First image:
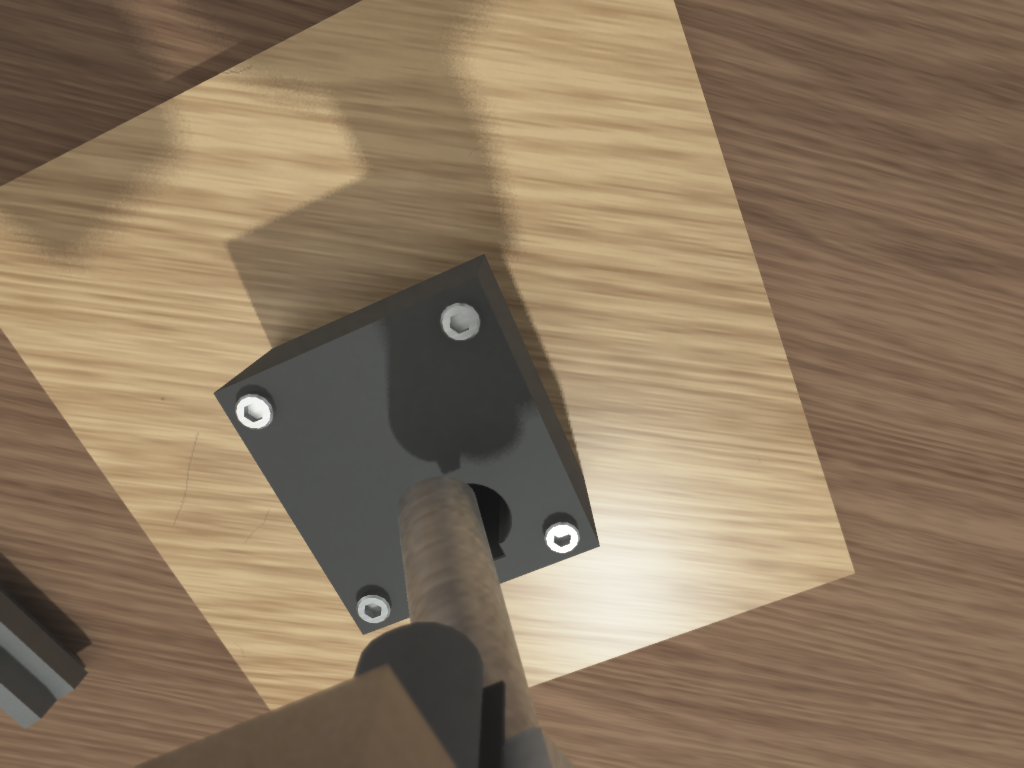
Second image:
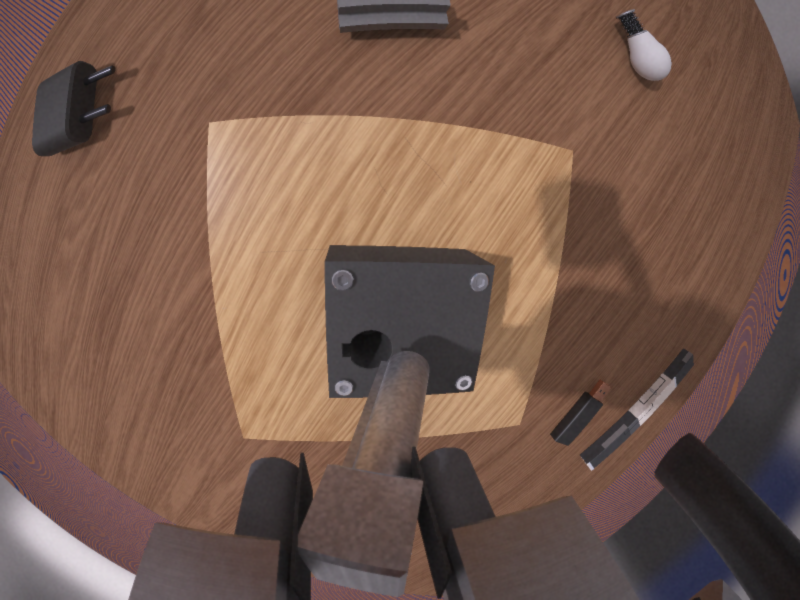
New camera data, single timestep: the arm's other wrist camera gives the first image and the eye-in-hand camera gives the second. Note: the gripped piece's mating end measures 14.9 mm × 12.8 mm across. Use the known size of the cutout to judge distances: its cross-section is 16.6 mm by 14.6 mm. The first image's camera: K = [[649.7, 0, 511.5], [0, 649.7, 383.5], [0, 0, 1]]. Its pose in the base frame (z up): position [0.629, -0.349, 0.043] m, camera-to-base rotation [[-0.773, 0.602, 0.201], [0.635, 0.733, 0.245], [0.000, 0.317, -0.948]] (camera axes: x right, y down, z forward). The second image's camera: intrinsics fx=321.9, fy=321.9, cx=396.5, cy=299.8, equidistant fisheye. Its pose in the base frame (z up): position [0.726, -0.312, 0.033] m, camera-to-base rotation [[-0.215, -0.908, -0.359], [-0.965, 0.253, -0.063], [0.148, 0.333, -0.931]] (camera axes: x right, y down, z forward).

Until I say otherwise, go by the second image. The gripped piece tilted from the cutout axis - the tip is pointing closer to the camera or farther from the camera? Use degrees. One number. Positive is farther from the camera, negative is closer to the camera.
-2
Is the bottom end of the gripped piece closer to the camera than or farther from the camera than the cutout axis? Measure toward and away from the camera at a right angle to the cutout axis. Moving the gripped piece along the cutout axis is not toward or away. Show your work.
The second image: tip at [408, 368], cutout at [370, 350]
The first image: tip at [437, 507], cutout at [470, 520]
Let g be the gap along the axis, d the offset away from the second image's camera, and s the offset to the right in the second image
s ≈ 10.3 mm
In the second image it looks 7.3 mm out along the axis: 0.48 g + 0.87 d - 0.09 s = 7.3
In the first image it looks -1.4 mm out along the axis: 0.51 g - 0.61 d - 0.6 s = -1.4
Solving: g = 12.5 mm, d = 2.6 mm
Answer: farther
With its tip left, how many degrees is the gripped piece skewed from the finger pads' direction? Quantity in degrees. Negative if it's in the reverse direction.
-18
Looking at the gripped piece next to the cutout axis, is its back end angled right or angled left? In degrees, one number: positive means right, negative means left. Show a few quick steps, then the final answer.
Tip at [408, 368]
50 mm back along its center line: [369, 518]
If it were straight, that would be at [457, 505]
The difference has a component of 88.9 px left
At about 5.37 px/mm, that's 88.9 / 5.37 = 16.6 mm
Its back end leans asin(16.6 / 50) = 19° that way, so its tip points right
Answer: -19
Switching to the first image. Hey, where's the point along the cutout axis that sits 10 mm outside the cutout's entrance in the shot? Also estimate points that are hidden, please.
[467, 550]
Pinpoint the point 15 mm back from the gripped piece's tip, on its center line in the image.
[451, 579]
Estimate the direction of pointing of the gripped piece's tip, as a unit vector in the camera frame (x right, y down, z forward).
[-0.23, -0.53, 0.82]
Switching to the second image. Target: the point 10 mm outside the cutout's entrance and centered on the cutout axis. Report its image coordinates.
[373, 365]
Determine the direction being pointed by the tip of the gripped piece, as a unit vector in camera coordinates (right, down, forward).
[0.18, -0.42, 0.89]
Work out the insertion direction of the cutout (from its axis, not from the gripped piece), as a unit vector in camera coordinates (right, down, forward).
[-0.15, -0.33, 0.93]
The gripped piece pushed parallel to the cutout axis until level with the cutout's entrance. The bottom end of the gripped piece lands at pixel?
[402, 349]
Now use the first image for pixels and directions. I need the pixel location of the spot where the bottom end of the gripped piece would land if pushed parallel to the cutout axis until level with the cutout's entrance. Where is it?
[444, 472]
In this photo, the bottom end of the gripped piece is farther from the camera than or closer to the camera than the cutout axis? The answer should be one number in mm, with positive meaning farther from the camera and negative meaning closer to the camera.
-8.7
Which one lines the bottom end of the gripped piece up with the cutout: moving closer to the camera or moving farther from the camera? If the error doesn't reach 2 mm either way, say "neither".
farther
